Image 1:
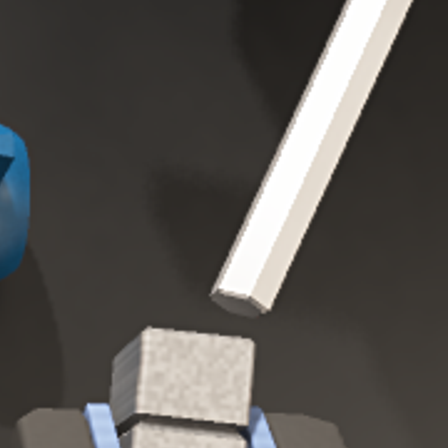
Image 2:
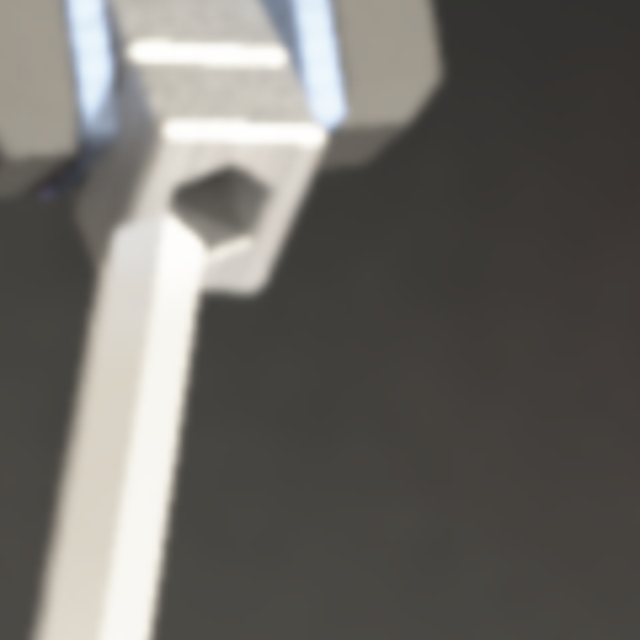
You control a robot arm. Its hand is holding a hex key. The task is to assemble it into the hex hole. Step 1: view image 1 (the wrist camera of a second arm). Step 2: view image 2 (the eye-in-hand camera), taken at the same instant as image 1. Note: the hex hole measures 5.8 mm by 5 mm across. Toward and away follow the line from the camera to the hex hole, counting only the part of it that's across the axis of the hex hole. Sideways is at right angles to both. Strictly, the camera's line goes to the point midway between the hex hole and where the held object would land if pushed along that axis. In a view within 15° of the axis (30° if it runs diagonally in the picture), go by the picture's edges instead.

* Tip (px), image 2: (151, 256)
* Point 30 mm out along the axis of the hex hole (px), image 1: (212, 4)
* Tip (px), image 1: (237, 306)
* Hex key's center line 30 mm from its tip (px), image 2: (99, 580)
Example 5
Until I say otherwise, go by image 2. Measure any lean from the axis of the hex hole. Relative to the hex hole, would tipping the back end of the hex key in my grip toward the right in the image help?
Yes
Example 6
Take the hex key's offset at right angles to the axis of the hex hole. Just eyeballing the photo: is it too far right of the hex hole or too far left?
It's too far left.
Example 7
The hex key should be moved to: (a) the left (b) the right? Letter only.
b
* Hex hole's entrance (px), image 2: (213, 214)
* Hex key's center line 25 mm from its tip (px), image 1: (360, 39)
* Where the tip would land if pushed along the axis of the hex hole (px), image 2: (134, 213)
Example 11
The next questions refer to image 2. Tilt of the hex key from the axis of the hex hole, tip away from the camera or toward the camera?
Away
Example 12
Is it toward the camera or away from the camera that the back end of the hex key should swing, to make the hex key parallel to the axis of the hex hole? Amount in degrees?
Away, 13°
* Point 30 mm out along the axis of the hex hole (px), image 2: (372, 573)
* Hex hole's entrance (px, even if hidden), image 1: (182, 346)
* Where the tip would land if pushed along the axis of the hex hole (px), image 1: (233, 353)
